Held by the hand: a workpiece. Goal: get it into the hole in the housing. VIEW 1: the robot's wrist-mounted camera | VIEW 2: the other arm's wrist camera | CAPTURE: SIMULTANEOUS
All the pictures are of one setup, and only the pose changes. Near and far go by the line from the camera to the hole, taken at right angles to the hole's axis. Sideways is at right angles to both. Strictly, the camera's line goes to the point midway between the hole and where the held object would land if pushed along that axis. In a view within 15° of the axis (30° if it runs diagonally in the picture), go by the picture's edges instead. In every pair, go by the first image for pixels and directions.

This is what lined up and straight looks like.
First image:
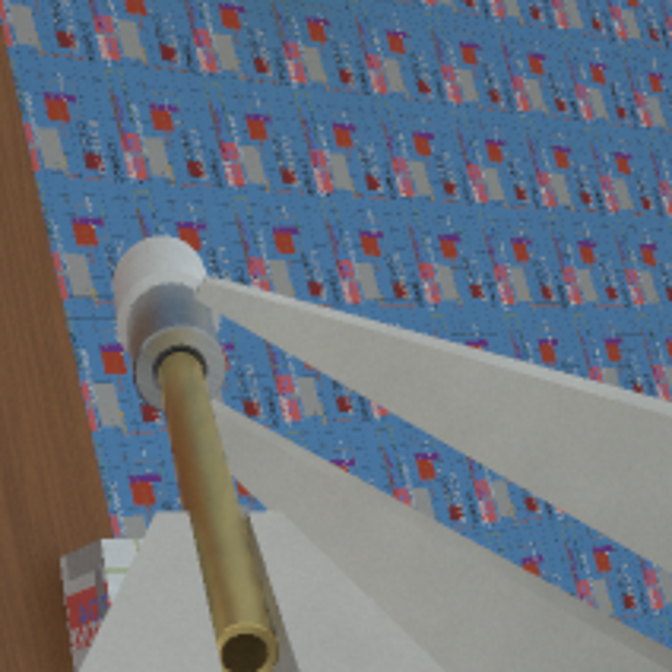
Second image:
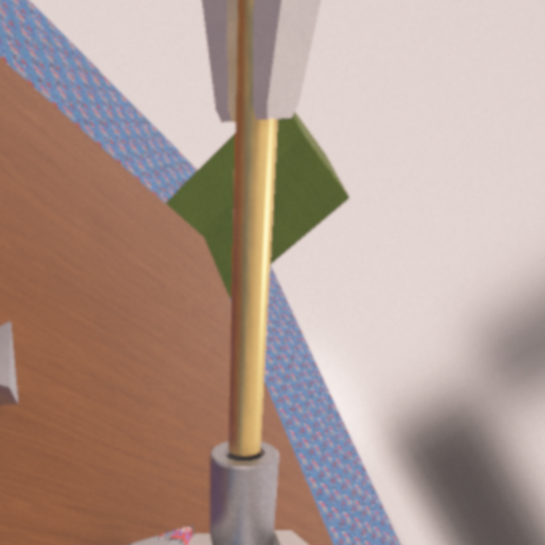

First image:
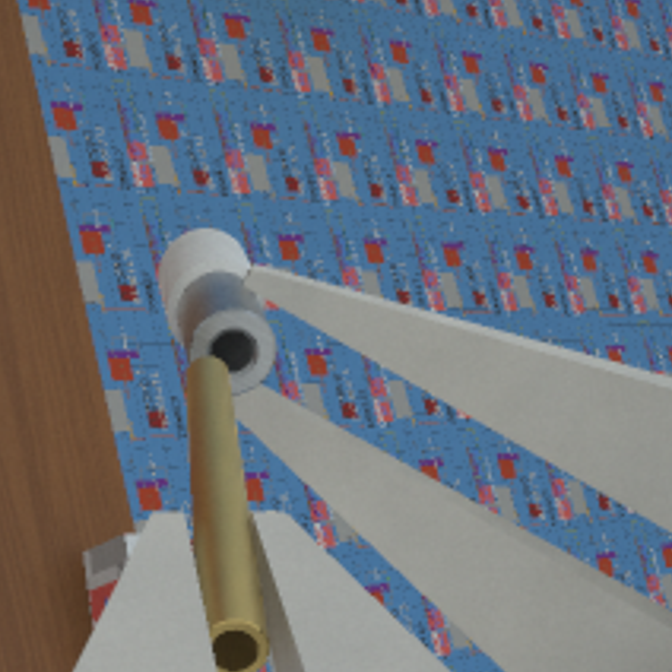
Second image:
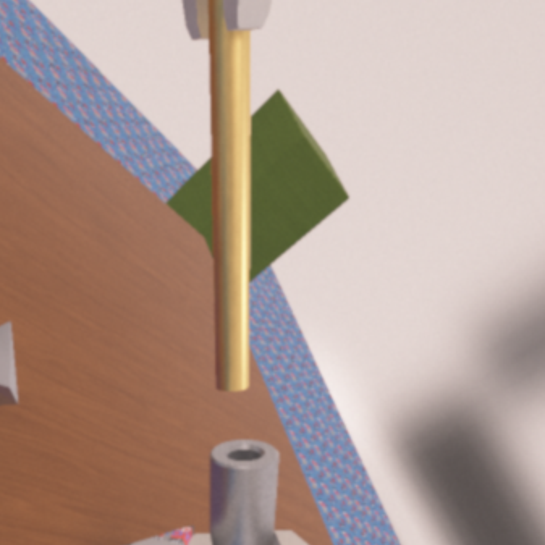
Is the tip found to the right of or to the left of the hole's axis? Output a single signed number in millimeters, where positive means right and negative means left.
-4
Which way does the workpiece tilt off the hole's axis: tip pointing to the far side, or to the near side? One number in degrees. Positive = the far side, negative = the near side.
1
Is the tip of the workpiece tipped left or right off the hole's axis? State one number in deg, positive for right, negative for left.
3
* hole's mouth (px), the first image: (232, 353)
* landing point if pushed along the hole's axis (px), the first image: (199, 353)
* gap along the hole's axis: 12 mm

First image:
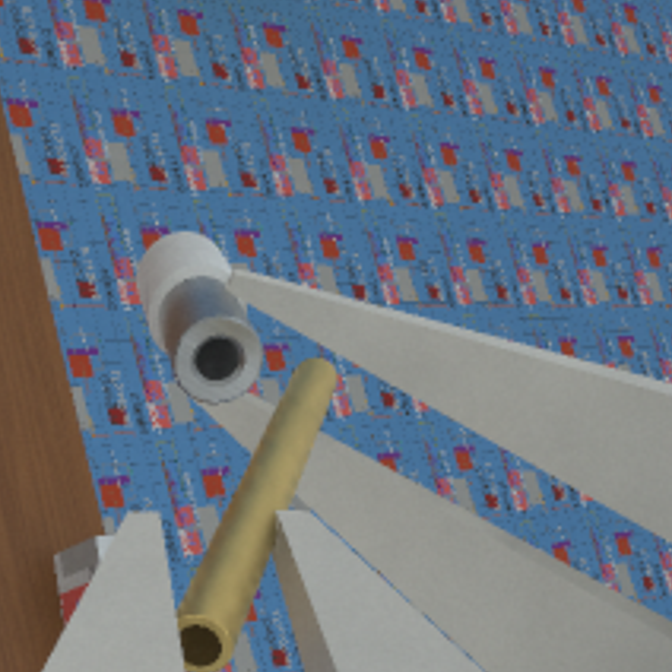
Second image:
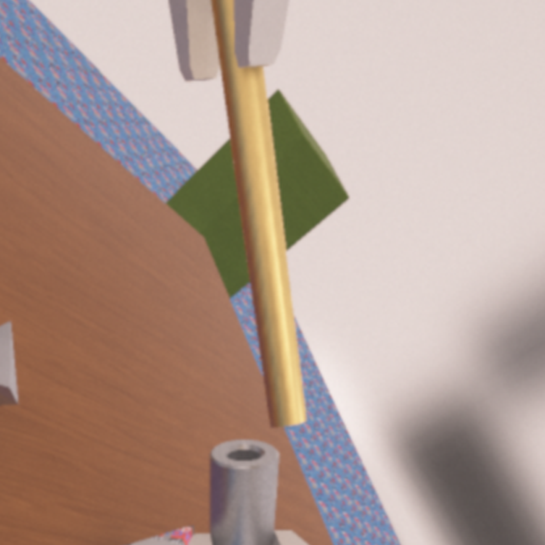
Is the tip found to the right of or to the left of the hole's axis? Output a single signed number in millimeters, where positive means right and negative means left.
11
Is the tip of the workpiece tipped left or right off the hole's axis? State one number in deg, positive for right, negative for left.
16
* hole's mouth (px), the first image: (218, 361)
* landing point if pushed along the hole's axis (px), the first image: (301, 358)
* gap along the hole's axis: 10 mm

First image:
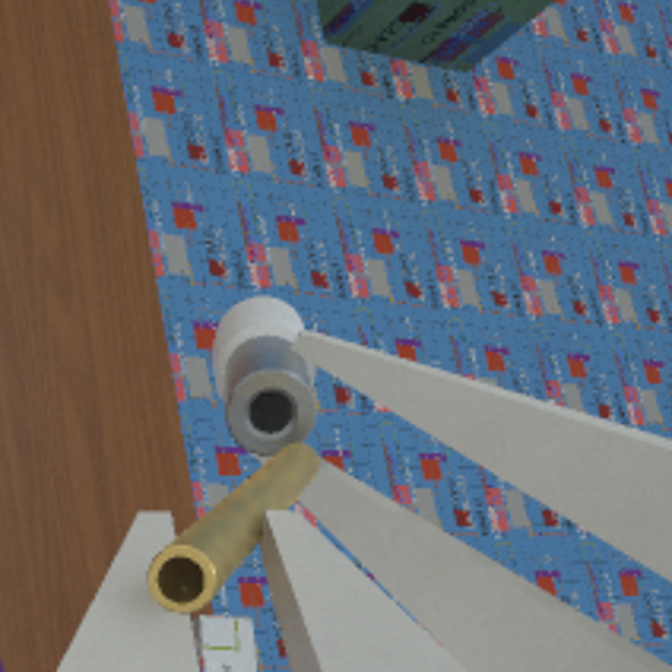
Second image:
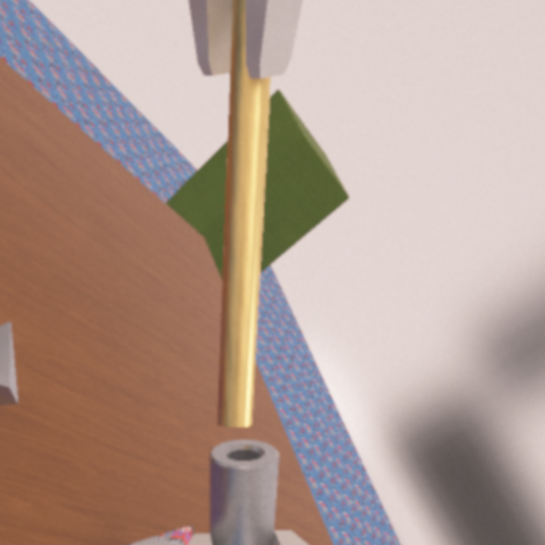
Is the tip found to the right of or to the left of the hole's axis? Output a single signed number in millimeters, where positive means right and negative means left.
2
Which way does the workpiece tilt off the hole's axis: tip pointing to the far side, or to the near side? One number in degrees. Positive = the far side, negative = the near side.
12
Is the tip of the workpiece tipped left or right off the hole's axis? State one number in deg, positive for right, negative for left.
9
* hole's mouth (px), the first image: (270, 413)
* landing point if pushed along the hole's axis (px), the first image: (294, 448)
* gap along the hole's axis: 8 mm

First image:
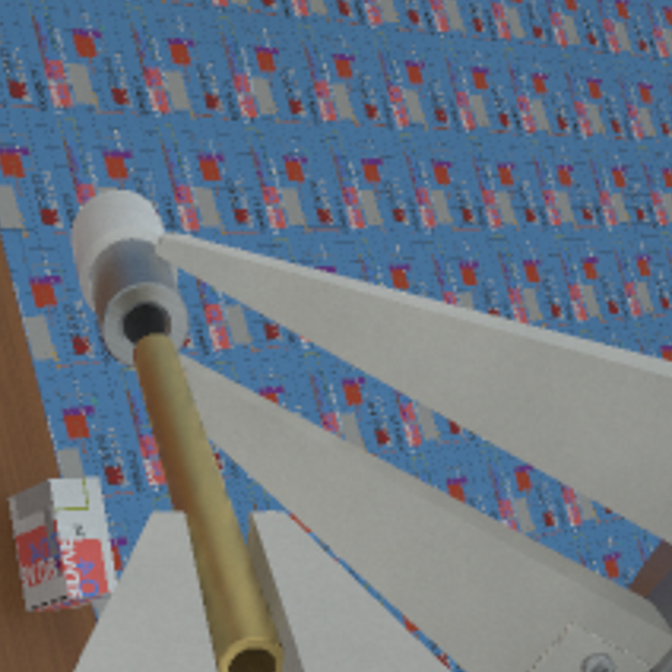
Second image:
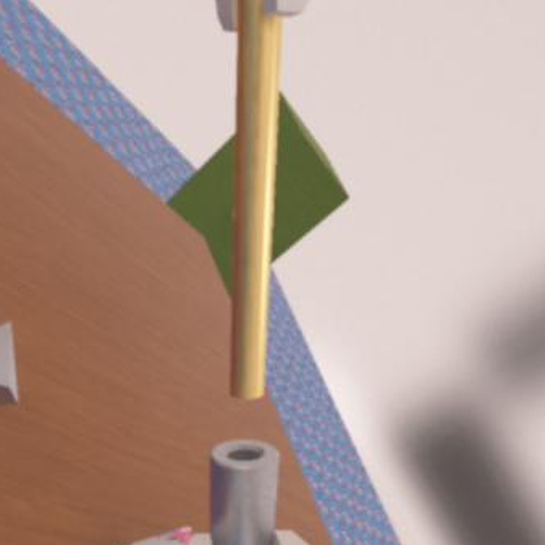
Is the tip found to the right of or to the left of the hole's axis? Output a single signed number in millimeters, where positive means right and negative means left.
0
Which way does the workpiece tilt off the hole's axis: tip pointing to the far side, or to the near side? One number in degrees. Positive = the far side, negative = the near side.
0
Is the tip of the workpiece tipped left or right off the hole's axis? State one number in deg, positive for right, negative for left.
0
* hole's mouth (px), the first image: (145, 327)
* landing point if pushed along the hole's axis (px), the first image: (145, 327)
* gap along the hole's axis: 12 mm

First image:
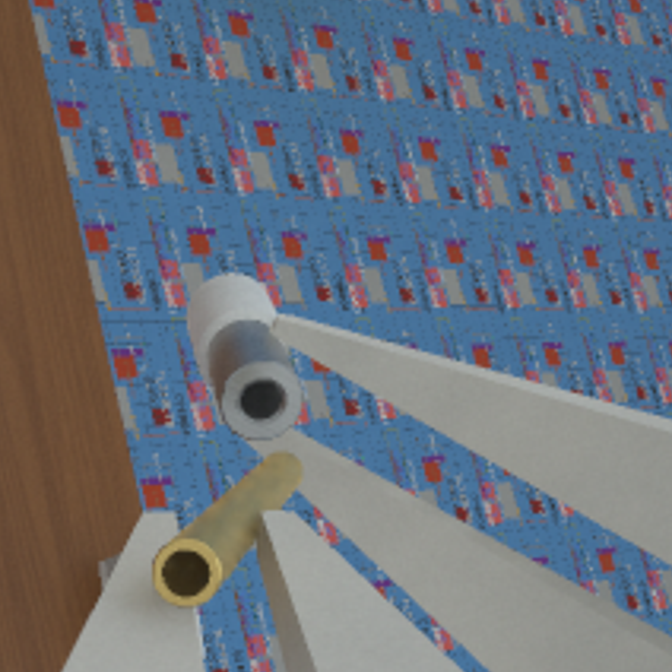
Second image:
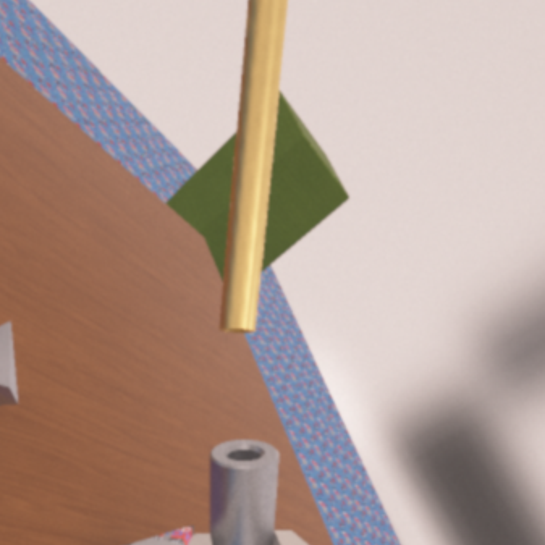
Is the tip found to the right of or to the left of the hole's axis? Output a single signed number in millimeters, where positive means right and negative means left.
-1
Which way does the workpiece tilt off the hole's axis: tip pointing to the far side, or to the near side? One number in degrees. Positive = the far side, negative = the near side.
20
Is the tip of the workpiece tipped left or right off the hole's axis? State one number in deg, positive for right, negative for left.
8
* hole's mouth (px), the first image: (261, 402)
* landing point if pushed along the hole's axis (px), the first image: (260, 417)
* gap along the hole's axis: 23 mm
